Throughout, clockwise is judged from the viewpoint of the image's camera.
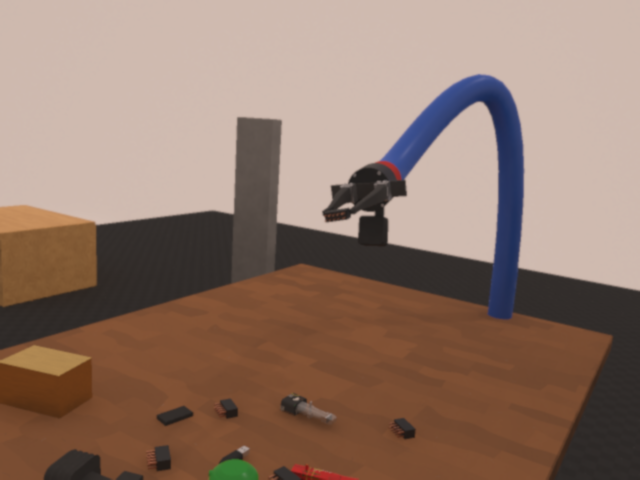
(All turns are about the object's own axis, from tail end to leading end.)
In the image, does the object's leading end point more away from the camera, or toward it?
toward
